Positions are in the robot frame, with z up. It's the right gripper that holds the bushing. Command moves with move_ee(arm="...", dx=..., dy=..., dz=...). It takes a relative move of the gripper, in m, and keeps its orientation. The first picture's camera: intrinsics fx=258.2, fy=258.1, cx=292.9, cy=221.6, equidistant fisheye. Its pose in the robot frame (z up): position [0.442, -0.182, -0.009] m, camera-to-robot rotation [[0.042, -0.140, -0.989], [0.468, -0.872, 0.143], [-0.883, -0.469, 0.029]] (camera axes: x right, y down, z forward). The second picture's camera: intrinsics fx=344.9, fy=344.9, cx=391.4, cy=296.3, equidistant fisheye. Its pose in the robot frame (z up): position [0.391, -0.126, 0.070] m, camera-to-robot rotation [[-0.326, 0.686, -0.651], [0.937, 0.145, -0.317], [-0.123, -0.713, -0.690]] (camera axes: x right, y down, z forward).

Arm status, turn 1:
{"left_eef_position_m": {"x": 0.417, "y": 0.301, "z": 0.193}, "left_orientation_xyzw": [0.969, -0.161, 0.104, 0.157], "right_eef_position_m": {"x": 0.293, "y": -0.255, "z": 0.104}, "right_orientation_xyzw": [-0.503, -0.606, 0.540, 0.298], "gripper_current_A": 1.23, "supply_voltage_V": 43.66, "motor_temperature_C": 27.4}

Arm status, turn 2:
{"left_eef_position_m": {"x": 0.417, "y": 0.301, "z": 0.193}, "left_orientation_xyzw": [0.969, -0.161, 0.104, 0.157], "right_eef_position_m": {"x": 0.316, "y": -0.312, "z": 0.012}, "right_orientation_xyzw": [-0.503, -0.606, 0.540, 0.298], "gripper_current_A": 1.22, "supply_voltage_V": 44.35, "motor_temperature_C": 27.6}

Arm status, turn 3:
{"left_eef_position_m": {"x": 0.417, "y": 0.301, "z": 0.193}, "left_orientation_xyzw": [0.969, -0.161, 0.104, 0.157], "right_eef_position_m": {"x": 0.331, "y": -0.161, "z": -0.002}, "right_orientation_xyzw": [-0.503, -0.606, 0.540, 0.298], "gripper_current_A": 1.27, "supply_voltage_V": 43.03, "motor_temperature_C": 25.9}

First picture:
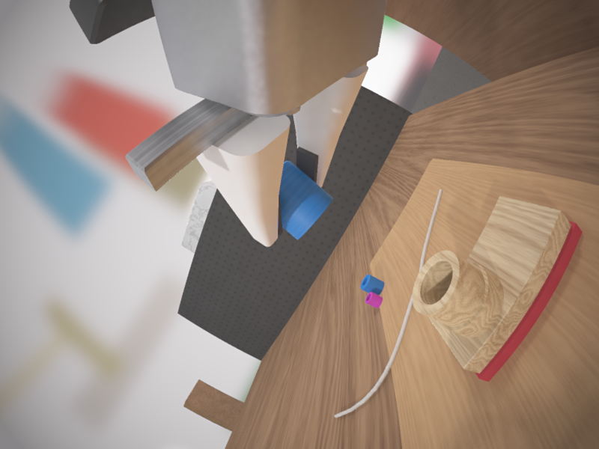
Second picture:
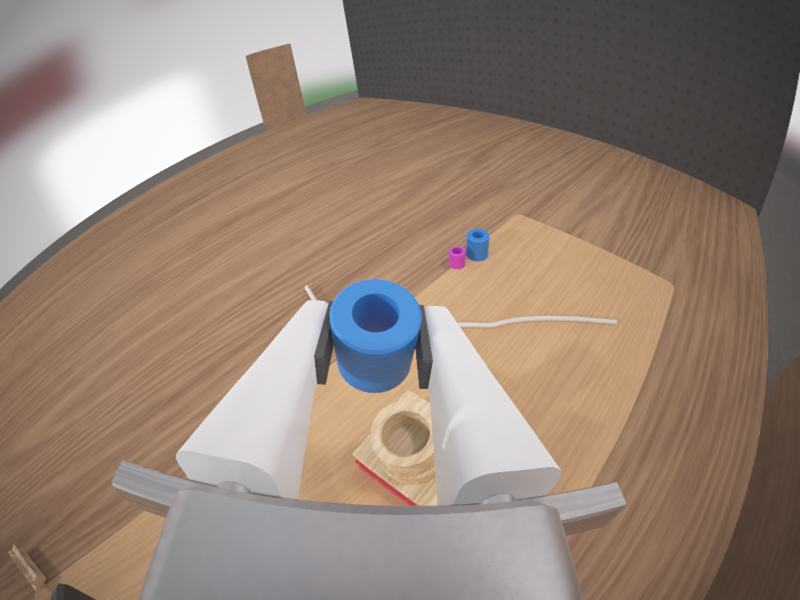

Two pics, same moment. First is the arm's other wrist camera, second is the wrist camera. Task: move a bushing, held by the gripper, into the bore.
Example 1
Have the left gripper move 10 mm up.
move_ee(arm="left", dx=0.000, dy=0.000, dz=0.010)
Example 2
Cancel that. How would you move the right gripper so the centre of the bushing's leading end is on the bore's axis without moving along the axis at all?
move_ee(arm="right", dx=0.000, dy=0.000, dz=0.000)
